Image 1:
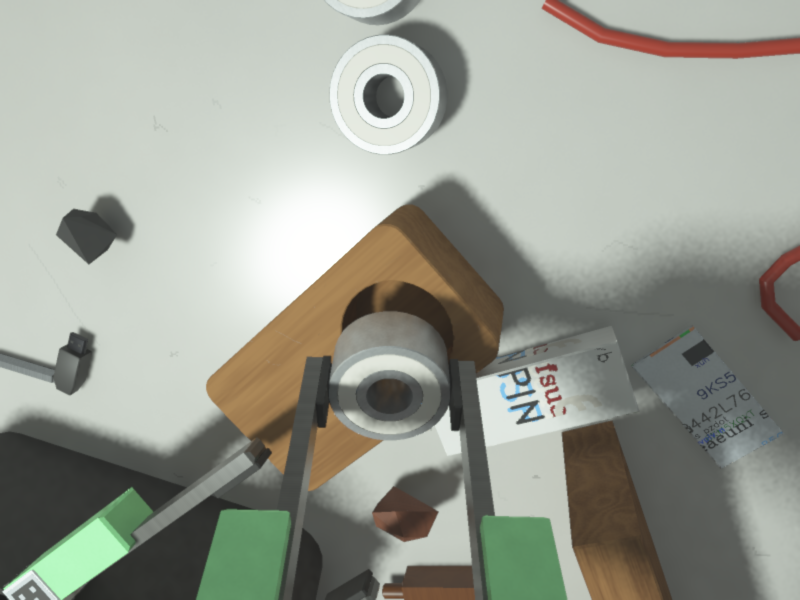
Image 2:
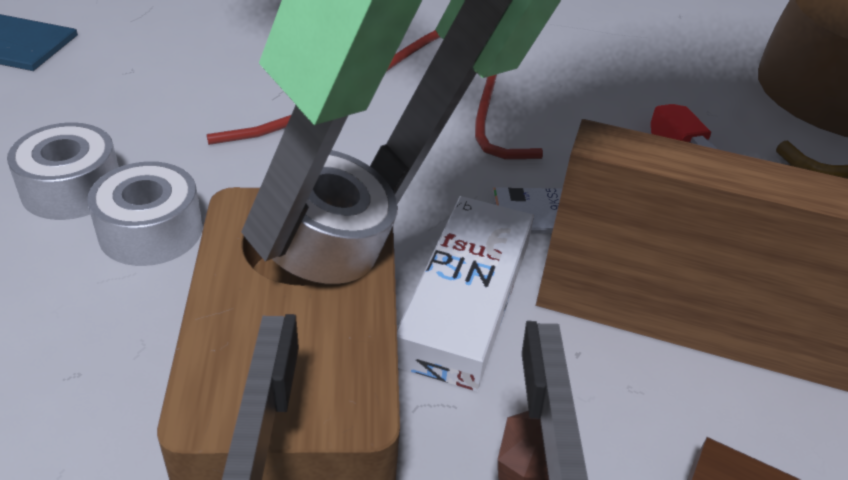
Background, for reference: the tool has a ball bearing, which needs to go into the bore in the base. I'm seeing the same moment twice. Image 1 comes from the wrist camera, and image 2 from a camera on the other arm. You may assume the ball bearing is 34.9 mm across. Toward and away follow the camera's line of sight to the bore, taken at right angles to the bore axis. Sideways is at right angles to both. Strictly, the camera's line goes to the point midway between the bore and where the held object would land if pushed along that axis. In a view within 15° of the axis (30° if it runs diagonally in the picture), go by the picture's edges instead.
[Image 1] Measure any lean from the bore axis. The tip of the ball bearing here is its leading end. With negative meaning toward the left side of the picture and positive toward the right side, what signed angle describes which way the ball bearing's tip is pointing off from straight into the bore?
-16°
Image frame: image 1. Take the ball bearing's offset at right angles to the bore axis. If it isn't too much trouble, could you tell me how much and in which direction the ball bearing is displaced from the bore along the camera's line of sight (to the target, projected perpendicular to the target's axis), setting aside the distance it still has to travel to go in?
5.3 mm away from the camera
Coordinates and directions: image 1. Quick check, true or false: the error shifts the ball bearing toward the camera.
False
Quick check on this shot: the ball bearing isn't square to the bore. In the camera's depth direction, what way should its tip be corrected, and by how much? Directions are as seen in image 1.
Away from the camera, 7°
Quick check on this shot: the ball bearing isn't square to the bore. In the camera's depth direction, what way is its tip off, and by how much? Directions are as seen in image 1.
Toward the camera, 7°
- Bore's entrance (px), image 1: [396, 335]
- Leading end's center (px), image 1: [390, 358]
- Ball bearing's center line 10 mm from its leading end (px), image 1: [389, 379]
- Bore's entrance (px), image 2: [306, 240]
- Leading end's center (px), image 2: [317, 236]
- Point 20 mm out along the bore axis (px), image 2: [303, 185]
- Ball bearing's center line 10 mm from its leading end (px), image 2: [328, 210]
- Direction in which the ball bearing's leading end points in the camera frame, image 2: [-0.36, 0.69, 0.62]
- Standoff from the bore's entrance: 5.4 mm
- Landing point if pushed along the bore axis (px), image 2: [318, 250]
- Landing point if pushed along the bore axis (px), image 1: [394, 352]
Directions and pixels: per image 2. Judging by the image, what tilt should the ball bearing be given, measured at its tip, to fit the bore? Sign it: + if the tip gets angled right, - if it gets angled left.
17°
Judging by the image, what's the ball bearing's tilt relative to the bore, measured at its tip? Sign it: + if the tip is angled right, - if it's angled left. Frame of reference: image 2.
-17°
